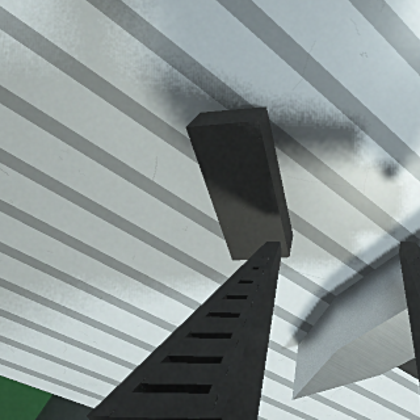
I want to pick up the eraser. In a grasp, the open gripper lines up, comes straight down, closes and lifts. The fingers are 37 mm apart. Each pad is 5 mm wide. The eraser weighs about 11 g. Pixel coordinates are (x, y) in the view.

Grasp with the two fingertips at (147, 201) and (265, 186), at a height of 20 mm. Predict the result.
The fingers miss it, and close on air.
